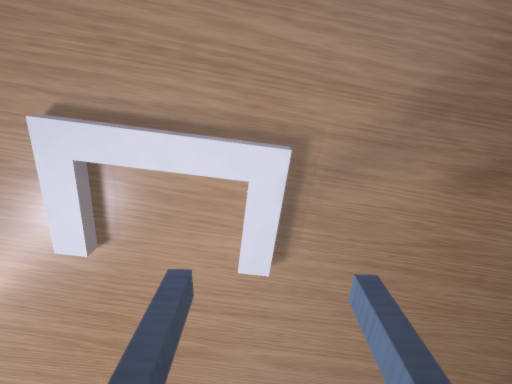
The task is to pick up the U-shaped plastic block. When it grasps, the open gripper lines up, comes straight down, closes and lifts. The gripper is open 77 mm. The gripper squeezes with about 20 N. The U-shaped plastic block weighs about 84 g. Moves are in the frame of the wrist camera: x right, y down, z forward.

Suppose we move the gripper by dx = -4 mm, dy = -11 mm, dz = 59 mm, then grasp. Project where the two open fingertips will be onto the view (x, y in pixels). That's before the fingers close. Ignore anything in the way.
(209, 236) and (313, 239)

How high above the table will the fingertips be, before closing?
9 mm

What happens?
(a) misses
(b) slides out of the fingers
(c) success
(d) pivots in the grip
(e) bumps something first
c
